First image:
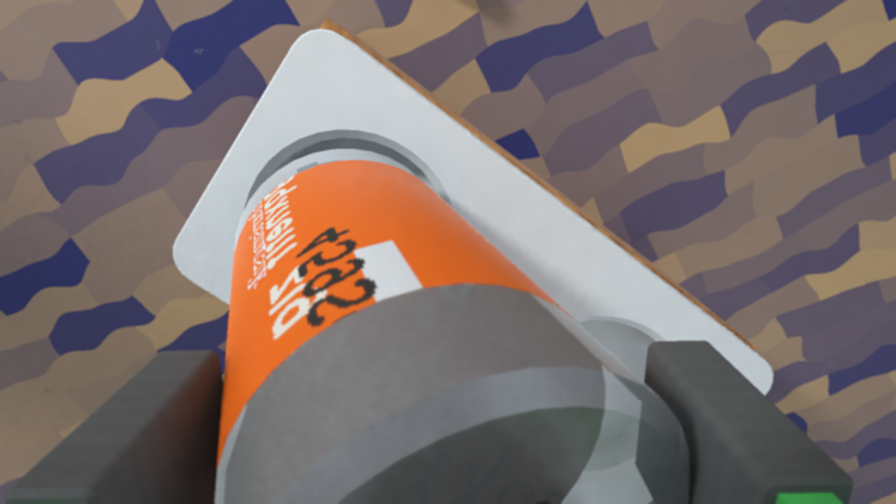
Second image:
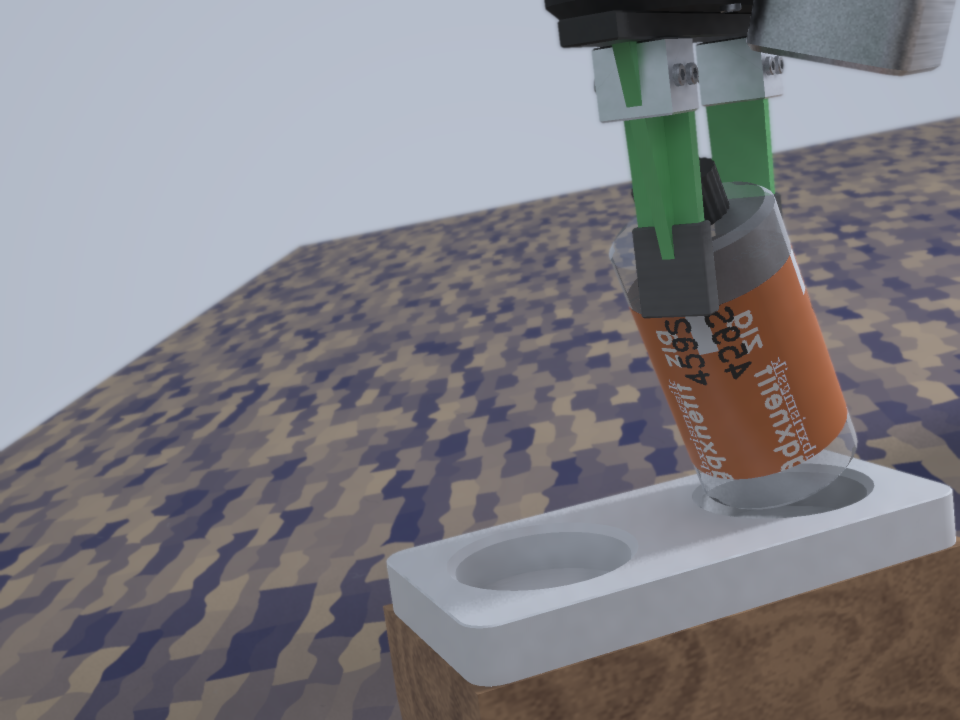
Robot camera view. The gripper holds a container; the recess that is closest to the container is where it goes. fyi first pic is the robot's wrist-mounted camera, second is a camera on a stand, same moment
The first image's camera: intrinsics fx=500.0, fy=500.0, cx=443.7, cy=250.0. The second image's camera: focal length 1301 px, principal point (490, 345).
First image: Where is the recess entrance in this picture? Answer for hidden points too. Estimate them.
(350, 239)
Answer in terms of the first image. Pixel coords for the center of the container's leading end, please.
(344, 248)
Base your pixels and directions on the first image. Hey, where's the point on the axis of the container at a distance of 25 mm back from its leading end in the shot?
(367, 303)
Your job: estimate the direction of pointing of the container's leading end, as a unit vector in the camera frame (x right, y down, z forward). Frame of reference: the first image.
[-0.33, -0.39, 0.86]
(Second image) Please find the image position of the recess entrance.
(781, 489)
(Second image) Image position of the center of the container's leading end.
(779, 464)
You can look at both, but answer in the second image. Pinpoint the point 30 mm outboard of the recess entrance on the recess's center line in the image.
(771, 384)
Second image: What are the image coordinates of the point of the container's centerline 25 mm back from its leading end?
(751, 390)
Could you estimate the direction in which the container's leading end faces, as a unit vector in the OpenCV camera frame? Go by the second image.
[0.39, 0.84, 0.38]
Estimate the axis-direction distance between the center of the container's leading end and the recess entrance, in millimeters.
7.2
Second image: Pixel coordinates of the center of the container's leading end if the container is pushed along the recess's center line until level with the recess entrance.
(781, 489)
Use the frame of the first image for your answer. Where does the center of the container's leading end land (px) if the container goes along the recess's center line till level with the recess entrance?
(350, 238)
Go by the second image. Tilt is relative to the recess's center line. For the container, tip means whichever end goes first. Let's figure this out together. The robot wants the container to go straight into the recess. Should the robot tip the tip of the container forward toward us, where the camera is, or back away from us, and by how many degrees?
Forward toward us, 16 degrees.
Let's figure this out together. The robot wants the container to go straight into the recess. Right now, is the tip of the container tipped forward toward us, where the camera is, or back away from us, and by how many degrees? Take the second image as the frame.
Back away from us, 16 degrees.
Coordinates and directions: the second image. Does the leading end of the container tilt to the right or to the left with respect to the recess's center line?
Right
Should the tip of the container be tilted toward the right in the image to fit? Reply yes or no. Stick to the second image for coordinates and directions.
no
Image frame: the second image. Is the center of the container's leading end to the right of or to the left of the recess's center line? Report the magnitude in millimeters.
0.1 mm right
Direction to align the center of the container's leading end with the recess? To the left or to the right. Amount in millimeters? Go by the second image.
0.1 mm left
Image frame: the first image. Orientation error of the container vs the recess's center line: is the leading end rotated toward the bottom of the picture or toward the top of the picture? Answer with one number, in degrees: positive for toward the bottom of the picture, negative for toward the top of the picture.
-6
